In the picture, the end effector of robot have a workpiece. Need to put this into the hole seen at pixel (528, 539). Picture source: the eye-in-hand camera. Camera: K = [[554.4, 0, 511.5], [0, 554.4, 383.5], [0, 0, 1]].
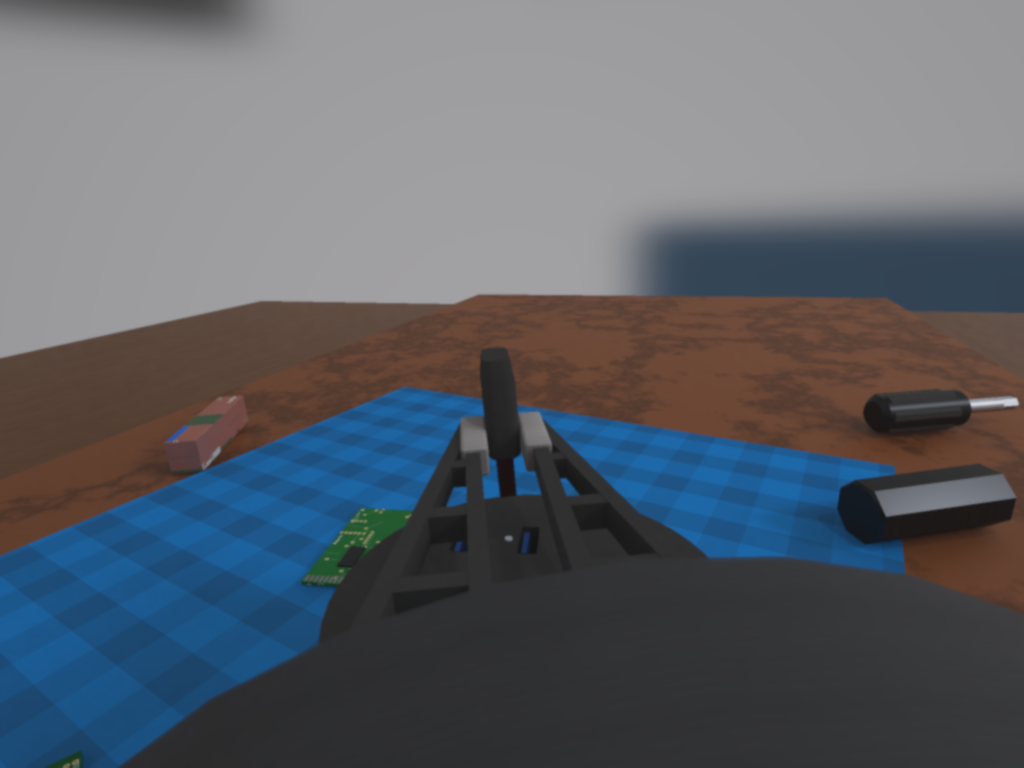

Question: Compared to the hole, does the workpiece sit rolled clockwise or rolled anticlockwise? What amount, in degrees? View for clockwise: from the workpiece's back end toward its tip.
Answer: anticlockwise, 12°

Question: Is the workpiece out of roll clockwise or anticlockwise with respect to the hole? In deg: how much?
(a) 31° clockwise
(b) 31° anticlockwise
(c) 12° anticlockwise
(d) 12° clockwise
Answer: c

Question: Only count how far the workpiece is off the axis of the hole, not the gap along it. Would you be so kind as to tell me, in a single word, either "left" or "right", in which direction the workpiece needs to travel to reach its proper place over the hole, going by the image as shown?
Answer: right

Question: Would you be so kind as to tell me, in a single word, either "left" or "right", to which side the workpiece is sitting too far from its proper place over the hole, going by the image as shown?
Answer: left

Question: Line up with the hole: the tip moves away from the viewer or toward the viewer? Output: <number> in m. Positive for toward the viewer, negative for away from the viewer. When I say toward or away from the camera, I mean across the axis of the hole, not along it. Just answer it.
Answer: +0.0092

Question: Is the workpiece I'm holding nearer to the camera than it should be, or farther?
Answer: It's farther than it should be.
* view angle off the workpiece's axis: 63°
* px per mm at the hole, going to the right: 3.7
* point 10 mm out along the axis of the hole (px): (527, 506)
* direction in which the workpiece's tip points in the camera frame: [0.08, 0.95, 0.29]
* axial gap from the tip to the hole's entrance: 0.0112 m
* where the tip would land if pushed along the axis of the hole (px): (508, 522)
